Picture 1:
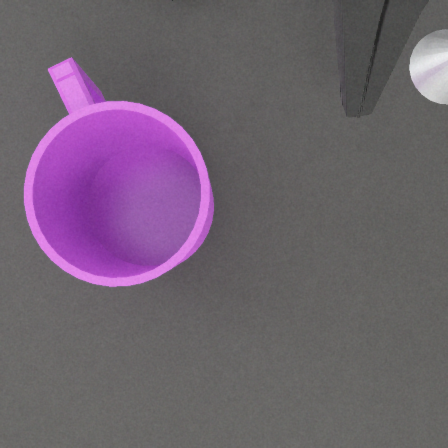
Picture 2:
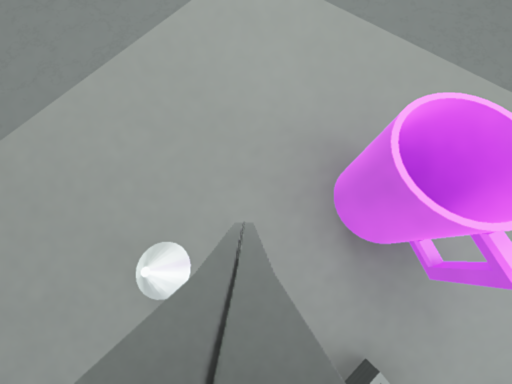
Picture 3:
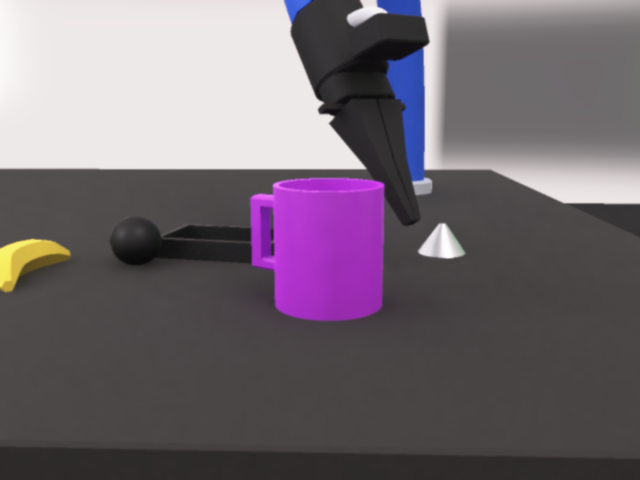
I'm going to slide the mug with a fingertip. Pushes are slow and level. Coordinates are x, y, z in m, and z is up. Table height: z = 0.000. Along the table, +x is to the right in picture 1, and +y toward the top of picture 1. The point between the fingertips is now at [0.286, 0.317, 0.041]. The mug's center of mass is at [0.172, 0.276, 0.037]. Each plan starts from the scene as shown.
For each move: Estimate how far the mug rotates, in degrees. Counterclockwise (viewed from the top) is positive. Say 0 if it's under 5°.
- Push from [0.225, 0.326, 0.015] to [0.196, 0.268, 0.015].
-28
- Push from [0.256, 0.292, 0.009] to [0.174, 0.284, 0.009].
9
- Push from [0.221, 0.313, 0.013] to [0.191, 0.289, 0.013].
0
